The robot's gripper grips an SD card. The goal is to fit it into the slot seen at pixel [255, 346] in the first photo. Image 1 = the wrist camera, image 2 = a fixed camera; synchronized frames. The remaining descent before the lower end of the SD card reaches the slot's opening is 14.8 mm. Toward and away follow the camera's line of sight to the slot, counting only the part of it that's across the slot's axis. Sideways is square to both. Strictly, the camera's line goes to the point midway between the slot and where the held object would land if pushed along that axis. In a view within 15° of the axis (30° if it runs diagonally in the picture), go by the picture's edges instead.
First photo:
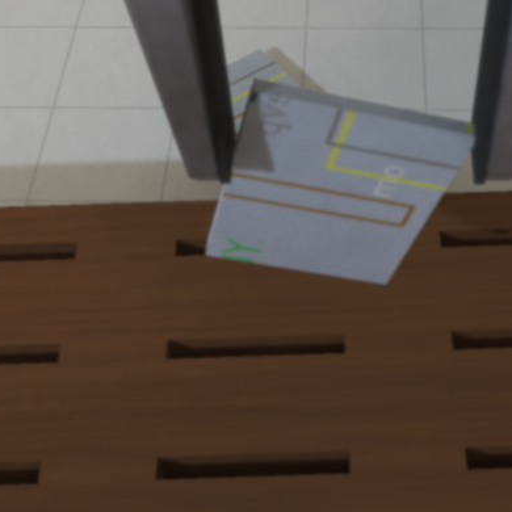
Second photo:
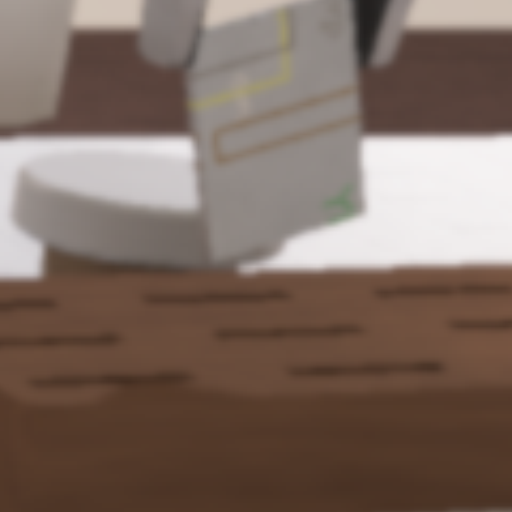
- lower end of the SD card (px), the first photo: (297, 263)
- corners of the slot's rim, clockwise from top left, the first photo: (167, 339), (344, 333), (345, 353), (165, 359)
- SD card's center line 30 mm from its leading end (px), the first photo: (362, 120)
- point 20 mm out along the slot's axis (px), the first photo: (242, 259)
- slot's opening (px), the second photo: (289, 332)
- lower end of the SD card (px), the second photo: (285, 238)
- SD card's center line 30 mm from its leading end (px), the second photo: (267, 26)
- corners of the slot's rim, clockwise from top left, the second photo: (207, 331), (356, 326), (370, 332), (220, 338)
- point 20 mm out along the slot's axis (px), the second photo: (321, 195)
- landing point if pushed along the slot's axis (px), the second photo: (261, 339)
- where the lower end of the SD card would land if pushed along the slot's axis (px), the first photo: (302, 327)
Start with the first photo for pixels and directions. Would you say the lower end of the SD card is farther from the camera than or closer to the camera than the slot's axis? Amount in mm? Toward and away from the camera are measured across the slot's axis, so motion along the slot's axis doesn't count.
farther, 2.4 mm
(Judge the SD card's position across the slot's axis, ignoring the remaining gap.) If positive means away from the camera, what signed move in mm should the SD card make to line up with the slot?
-2.4 mm
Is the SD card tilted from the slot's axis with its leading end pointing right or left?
left
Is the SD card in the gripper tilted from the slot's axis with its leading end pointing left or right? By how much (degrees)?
left, 15°
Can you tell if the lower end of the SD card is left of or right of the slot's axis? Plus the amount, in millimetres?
right, 6.9 mm
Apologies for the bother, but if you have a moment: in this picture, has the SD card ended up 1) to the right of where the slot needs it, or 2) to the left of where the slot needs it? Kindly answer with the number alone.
1
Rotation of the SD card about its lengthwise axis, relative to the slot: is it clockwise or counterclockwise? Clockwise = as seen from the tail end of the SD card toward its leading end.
clockwise
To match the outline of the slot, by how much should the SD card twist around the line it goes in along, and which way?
Anticlockwise, 3°.
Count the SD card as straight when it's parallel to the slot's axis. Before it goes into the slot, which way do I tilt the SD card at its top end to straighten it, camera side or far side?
Far side
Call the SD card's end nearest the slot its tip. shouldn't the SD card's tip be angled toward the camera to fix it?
yes
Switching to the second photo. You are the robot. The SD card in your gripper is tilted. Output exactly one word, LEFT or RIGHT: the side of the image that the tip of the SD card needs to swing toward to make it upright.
LEFT
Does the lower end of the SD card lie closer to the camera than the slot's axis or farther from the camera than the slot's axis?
closer
